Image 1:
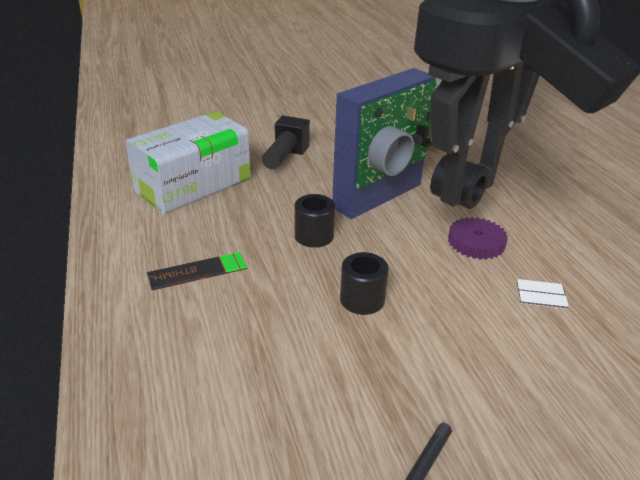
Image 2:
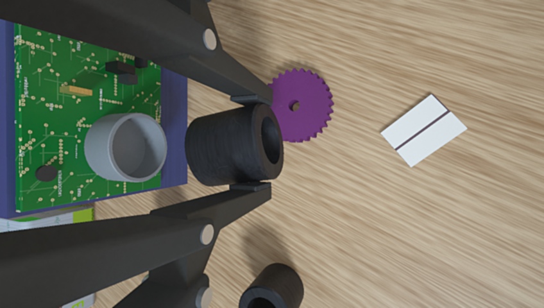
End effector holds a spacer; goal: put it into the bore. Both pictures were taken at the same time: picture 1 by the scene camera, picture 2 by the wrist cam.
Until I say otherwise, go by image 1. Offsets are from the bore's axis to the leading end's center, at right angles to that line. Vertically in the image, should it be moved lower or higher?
Lower

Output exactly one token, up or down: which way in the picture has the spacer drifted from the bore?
up

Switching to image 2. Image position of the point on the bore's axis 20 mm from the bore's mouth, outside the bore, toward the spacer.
(172, 147)

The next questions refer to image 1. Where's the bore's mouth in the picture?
(399, 155)

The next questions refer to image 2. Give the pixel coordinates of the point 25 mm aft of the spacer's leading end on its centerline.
(260, 142)

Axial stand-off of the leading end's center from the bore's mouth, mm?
42.5 mm

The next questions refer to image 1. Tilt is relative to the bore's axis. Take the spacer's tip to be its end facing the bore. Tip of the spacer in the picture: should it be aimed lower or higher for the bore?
higher

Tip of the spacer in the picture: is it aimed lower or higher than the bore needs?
lower

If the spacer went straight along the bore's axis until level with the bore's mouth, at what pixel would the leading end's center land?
(397, 153)

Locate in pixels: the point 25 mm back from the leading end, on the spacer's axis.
(472, 186)

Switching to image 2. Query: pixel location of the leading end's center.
(209, 151)

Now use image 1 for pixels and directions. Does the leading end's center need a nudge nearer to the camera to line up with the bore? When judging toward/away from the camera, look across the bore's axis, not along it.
No

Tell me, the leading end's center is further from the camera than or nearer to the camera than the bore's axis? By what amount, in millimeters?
Nearer, 2.4 mm

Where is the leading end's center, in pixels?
(441, 174)

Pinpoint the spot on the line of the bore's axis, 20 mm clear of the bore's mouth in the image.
(418, 164)

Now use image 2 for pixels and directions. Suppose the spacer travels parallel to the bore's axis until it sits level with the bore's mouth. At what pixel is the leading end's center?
(138, 150)

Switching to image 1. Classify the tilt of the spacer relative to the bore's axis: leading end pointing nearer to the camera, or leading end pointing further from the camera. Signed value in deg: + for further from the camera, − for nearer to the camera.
-8

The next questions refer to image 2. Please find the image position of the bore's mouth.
(141, 147)

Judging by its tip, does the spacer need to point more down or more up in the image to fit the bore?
up

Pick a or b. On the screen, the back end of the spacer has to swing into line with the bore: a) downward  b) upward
a
